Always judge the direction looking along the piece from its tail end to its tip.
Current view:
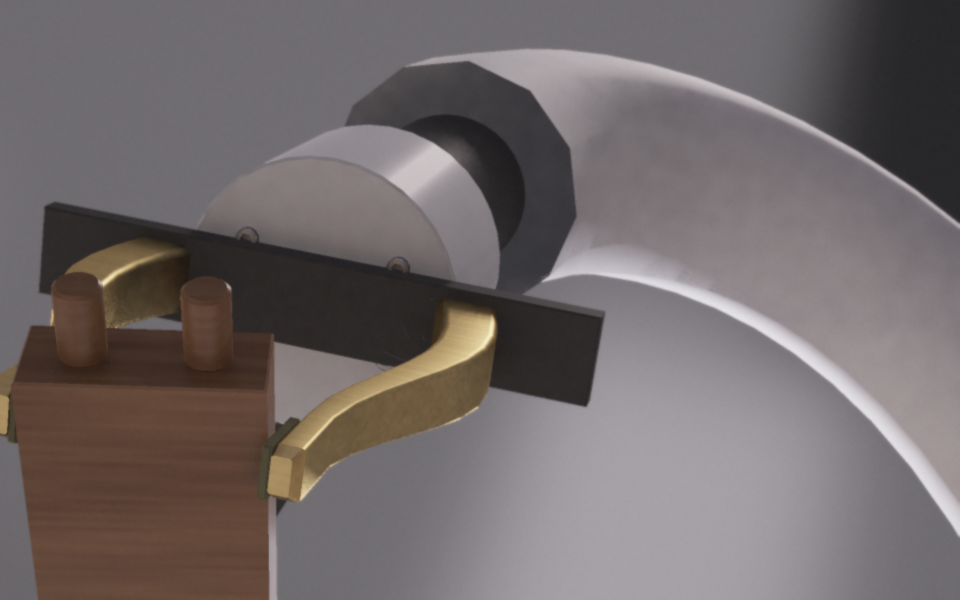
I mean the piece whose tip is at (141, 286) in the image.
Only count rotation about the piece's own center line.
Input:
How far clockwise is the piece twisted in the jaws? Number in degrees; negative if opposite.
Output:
16
